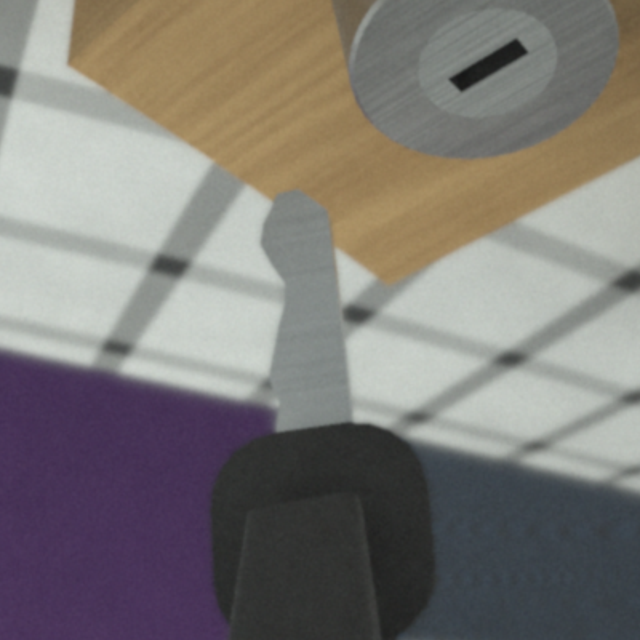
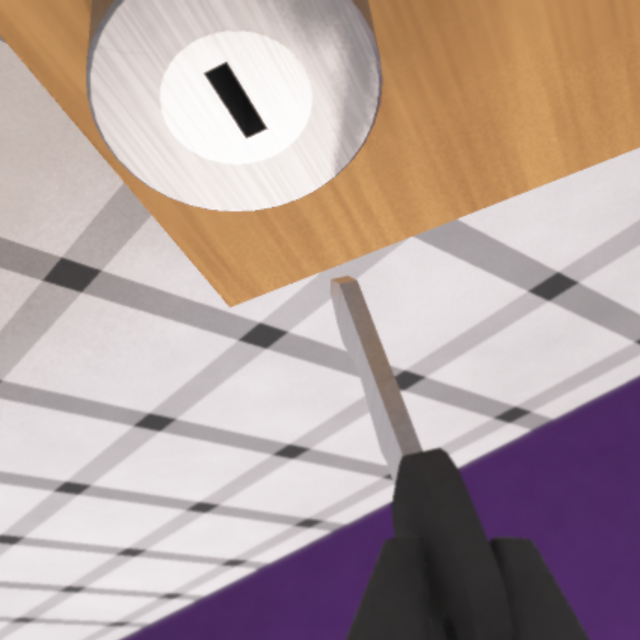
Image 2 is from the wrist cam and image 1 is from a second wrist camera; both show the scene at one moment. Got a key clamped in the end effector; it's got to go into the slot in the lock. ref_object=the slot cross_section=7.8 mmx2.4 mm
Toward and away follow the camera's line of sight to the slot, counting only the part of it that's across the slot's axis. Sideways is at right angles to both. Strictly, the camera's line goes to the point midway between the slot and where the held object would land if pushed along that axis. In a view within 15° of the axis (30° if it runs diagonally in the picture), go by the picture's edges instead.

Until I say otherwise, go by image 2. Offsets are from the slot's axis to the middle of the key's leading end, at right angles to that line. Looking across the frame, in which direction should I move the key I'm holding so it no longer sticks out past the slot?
To the left.
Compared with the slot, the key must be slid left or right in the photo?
Left
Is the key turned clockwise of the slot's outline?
Yes.
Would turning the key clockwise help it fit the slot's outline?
No.
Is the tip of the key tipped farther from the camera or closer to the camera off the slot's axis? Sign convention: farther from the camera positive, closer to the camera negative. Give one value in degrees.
-3
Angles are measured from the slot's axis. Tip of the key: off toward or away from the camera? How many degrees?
Toward, 3°
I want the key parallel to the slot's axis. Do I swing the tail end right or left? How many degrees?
Left, 10 deg
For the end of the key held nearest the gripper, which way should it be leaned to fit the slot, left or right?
left
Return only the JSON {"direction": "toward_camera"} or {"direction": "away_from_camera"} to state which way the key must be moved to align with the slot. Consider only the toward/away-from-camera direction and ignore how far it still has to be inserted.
{"direction": "toward_camera"}
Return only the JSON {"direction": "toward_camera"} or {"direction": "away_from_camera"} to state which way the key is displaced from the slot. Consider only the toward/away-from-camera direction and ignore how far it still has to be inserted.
{"direction": "away_from_camera"}
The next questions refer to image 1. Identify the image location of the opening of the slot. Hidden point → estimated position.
(488, 65)
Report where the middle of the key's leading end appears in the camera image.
(290, 196)
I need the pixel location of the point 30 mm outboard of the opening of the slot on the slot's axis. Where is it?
(575, 339)
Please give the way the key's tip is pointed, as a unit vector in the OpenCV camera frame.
[-0.03, -0.95, 0.30]
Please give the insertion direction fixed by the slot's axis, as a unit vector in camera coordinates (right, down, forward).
[0.00, -0.89, 0.46]
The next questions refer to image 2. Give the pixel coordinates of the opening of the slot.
(236, 101)
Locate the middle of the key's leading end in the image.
(339, 284)
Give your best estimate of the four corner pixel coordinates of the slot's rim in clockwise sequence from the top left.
(202, 72), (226, 60), (268, 128), (245, 139)
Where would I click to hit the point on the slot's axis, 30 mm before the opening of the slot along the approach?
(253, 371)
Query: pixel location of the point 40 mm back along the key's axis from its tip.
(465, 626)
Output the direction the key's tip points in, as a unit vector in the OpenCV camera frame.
[-0.25, -0.84, 0.48]
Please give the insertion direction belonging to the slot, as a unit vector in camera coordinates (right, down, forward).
[-0.08, -0.85, 0.53]
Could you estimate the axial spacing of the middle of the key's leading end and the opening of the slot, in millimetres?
2.0 mm
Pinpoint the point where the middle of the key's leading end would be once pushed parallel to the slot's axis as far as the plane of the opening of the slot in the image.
(337, 271)
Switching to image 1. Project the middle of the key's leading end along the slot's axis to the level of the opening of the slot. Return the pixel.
(288, 182)
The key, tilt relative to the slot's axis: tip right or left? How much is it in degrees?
Right, 2 deg
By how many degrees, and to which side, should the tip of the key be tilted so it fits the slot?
2° to the left
